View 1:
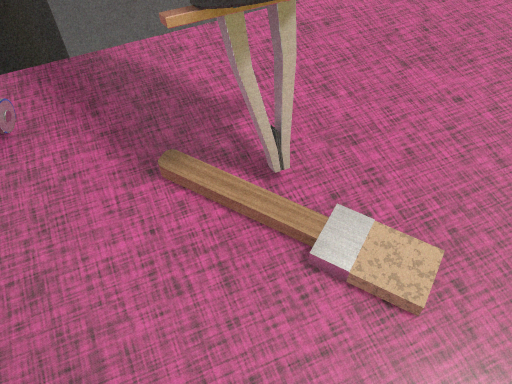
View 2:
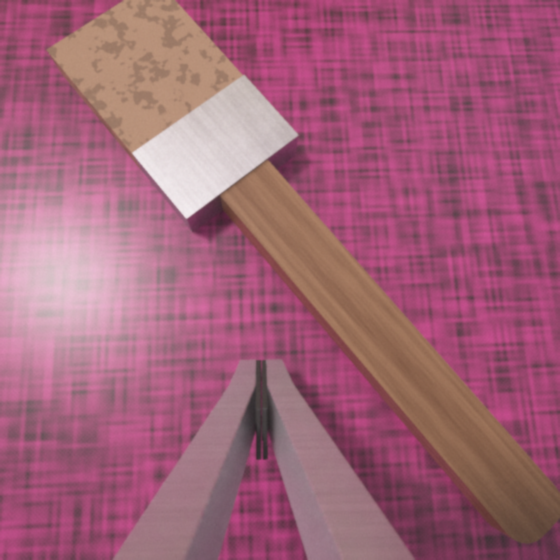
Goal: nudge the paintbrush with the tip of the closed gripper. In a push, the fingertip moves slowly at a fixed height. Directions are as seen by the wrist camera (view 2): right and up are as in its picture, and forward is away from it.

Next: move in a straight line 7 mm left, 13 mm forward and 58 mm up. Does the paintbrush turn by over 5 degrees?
No.
